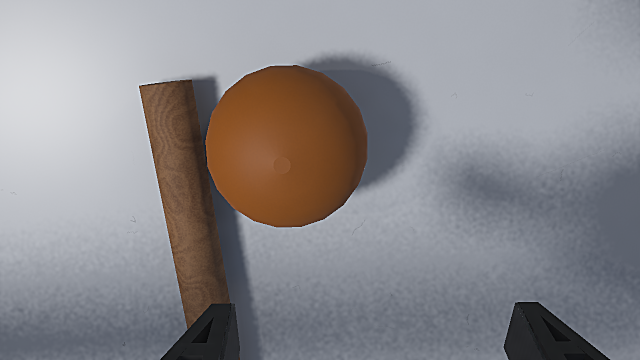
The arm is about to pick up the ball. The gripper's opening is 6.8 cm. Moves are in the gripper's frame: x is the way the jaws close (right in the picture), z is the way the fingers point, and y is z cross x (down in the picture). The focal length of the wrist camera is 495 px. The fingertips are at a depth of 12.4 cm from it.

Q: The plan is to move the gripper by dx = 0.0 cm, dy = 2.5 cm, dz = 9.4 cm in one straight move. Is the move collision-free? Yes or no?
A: No

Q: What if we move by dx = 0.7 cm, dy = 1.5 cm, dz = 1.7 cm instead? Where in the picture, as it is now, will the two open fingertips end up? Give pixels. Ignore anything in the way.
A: (274, 319) and (503, 318)

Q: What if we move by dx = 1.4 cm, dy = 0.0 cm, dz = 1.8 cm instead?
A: (295, 277) and (536, 276)
